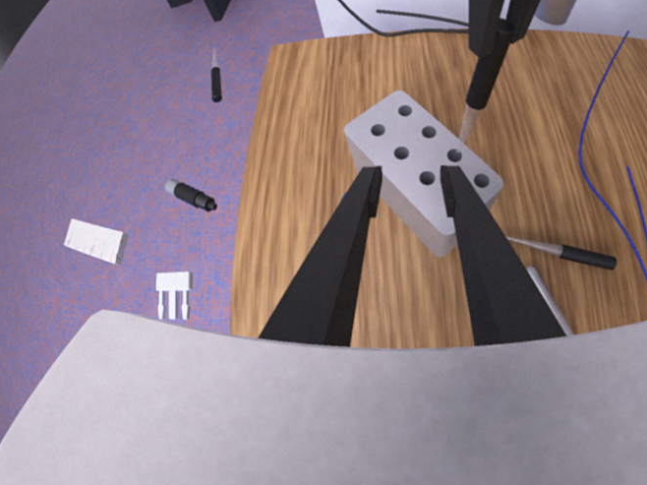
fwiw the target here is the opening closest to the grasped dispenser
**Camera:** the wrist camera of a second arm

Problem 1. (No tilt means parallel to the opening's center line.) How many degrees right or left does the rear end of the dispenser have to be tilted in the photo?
5° left.
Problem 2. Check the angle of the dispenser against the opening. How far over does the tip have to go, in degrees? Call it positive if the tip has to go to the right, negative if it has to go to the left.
+5°
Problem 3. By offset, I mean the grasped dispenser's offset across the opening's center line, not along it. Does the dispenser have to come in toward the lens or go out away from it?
out
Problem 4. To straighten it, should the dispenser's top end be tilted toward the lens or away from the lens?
Toward the lens, 4 degrees.
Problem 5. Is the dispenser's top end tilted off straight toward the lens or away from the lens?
Away from the lens, 4 degrees.
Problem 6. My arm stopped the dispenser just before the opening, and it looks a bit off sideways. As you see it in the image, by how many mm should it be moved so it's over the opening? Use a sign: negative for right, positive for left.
+2 mm
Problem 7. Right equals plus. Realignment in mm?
-2 mm
